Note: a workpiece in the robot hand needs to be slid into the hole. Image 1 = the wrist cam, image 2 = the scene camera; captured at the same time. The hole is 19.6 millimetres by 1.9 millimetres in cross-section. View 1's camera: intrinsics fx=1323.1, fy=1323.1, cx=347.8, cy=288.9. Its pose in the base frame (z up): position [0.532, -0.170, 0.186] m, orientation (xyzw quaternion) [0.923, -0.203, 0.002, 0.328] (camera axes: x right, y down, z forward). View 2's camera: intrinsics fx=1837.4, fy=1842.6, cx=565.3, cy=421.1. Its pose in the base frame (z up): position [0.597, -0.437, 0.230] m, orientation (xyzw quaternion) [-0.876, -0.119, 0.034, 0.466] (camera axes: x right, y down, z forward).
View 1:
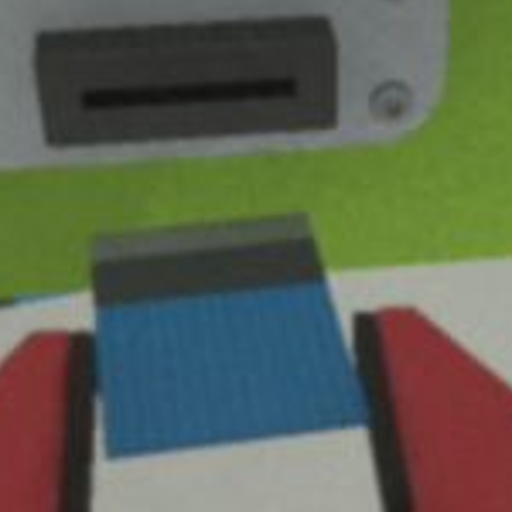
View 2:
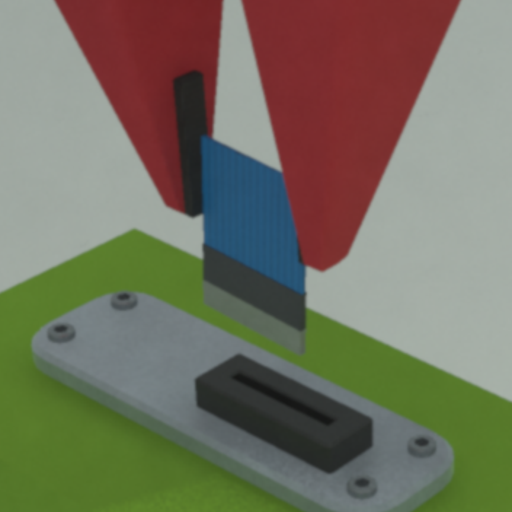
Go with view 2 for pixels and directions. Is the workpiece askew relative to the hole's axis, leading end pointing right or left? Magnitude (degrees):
2° left
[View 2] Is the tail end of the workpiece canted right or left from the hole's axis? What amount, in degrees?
2° right
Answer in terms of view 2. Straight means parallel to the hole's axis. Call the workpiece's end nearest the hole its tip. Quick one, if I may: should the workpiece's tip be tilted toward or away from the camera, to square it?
Toward
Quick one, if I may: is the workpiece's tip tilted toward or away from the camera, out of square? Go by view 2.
Away
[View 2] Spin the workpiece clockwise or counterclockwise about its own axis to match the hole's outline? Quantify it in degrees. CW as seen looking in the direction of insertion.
0°
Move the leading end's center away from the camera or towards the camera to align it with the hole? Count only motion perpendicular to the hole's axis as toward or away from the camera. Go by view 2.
away
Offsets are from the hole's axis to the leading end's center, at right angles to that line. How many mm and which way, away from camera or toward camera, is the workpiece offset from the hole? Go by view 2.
3.3 mm toward the camera.
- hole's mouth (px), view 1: (190, 95)
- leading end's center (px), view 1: (199, 227)
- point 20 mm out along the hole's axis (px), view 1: (201, 217)
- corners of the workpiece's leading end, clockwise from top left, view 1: (87, 233), (306, 210), (306, 221), (89, 244)
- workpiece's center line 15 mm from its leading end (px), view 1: (219, 336)
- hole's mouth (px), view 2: (282, 397)
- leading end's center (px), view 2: (253, 327)
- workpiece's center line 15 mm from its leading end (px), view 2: (253, 236)
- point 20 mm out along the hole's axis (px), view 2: (277, 279)
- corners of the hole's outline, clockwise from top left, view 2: (230, 376), (239, 370), (336, 418), (327, 424)
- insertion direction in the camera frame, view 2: [-0.05, 0.82, 0.56]
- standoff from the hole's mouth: 1.42 cm
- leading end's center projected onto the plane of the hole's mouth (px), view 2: (258, 411)
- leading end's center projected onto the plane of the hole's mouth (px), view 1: (191, 141)
